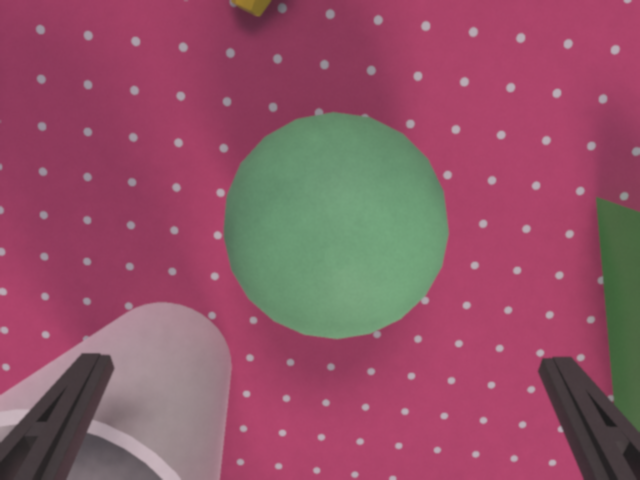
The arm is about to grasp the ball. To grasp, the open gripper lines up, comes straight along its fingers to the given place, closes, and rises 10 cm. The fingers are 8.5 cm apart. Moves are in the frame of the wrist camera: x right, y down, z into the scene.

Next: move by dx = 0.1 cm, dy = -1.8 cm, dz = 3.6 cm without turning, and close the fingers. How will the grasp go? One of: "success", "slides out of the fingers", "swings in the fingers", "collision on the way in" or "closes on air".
slides out of the fingers
